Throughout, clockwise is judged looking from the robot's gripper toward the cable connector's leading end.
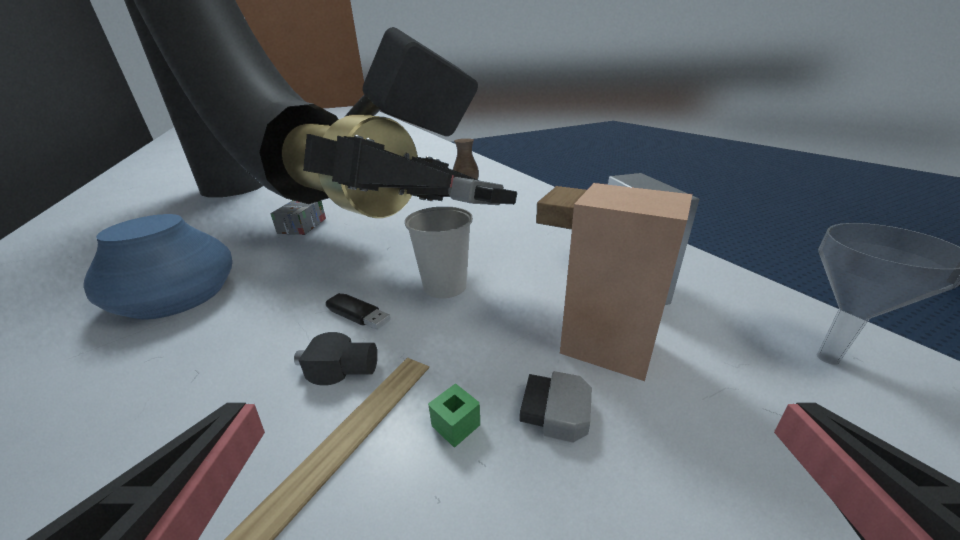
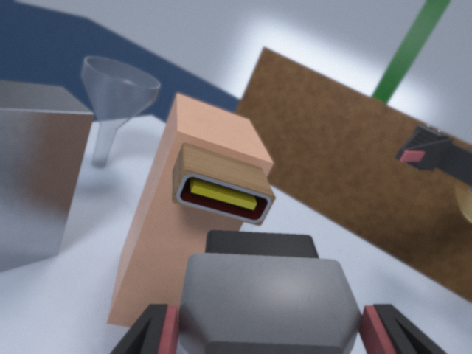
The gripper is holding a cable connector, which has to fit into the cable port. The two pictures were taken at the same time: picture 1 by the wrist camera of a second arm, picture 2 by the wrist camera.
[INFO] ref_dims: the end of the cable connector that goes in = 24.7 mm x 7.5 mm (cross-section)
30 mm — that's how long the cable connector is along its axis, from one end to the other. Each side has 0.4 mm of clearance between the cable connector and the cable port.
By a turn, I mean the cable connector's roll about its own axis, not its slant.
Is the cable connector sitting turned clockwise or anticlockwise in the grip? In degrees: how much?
3° clockwise
